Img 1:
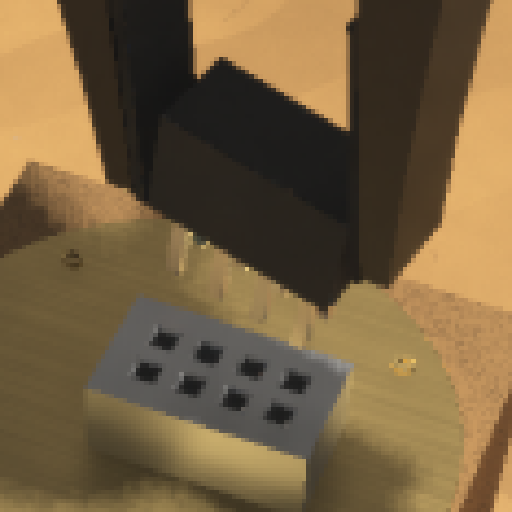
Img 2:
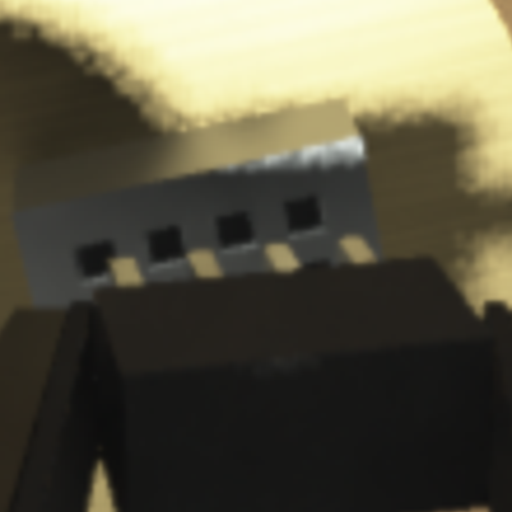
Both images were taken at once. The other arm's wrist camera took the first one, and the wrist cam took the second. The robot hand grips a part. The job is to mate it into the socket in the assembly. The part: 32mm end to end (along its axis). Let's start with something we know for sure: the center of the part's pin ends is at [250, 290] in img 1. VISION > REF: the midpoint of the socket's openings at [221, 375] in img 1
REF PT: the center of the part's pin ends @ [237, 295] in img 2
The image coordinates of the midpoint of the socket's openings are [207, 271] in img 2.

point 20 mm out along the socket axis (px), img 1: [225, 286]
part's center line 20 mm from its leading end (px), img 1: [270, 199]
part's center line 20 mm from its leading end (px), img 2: [281, 382]
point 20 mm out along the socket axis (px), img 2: [220, 351]
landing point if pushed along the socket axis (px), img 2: [225, 233]
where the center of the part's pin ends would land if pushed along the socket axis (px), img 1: [245, 364]

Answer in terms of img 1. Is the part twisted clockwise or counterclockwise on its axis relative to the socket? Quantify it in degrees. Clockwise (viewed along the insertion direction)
11 degrees clockwise

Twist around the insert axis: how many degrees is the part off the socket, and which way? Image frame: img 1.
11°, clockwise

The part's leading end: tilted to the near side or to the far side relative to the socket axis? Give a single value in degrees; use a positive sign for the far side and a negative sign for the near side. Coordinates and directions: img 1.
3

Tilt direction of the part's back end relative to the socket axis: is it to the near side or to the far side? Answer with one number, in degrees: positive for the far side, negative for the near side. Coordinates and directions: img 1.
-3

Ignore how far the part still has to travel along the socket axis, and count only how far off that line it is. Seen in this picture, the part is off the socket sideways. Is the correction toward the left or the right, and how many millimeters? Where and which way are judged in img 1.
Toward the left, 4.1 mm

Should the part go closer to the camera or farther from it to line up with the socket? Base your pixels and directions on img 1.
Closer

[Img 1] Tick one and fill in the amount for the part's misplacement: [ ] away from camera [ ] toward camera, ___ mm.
Away from camera, 3.0 mm
